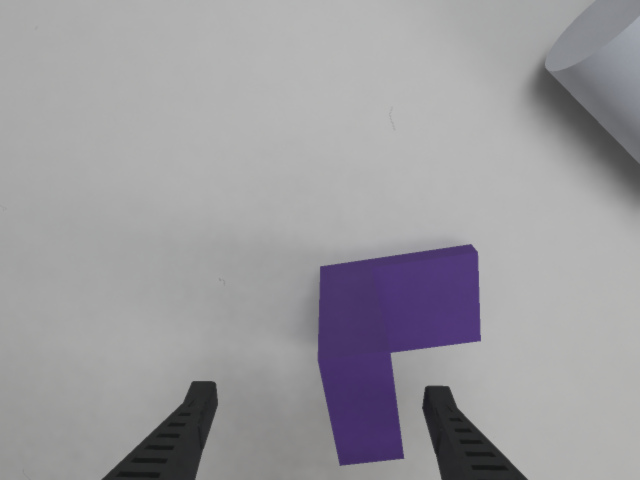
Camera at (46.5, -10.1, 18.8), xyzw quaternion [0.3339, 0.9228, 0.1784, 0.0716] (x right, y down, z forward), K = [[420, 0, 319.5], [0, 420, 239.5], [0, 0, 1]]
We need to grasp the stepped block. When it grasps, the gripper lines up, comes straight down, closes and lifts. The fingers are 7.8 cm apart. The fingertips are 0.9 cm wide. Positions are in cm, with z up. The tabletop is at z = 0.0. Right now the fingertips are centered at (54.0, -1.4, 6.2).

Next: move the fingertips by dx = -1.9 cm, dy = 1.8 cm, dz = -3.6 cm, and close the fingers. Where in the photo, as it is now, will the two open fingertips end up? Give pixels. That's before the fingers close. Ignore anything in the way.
(293, 340) and (463, 343)

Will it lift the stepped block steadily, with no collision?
Yes

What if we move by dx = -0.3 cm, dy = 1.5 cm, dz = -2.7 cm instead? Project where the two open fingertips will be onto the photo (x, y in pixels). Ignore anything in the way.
(260, 367) and (434, 370)

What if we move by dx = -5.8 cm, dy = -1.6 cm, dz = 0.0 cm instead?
(305, 277) and (539, 282)
